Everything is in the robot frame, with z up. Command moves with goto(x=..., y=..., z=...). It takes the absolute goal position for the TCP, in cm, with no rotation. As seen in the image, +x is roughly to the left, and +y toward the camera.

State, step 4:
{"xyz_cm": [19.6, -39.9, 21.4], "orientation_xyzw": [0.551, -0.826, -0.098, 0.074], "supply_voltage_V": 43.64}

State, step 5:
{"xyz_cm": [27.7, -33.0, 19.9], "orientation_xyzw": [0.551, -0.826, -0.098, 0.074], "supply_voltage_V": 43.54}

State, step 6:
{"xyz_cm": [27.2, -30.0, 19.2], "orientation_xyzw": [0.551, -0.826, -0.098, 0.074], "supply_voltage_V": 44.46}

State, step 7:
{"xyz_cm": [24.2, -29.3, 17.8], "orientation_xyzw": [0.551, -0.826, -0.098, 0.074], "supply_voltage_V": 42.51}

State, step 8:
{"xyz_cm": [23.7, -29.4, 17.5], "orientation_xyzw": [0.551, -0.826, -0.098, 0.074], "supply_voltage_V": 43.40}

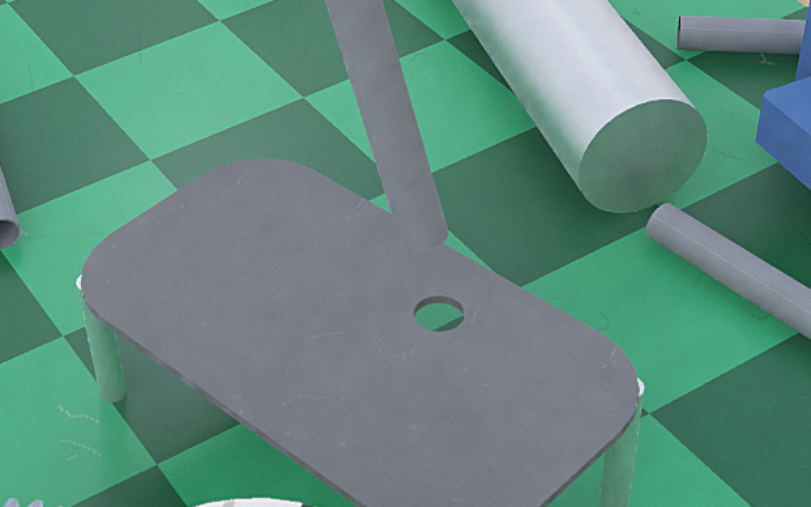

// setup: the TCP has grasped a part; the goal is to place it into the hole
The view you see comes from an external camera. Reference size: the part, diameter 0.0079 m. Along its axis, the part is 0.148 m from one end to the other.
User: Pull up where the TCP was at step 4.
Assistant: [19.6, -39.9, 21.4]
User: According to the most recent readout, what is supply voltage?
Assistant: 43.40 V
